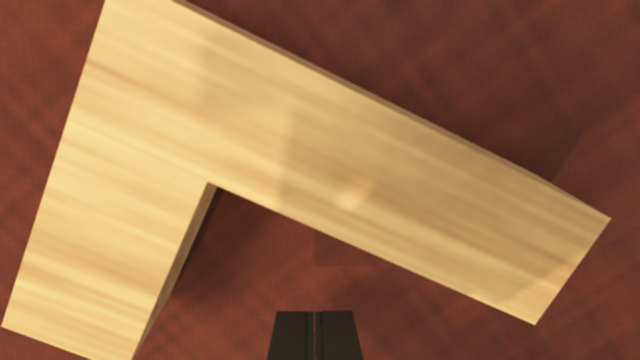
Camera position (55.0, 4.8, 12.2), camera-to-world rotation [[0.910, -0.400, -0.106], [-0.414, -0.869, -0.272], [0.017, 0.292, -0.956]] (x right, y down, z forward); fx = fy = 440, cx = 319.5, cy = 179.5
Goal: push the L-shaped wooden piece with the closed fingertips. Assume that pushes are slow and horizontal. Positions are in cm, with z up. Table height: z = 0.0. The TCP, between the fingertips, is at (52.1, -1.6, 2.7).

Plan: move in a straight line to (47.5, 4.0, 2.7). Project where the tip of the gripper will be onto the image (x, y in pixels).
(31, 217)

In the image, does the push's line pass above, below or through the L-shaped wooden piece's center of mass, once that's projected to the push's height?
Below it

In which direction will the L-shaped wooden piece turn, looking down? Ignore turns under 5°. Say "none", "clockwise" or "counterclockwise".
clockwise

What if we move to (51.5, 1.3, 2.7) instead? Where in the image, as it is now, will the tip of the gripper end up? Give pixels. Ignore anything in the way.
(238, 248)
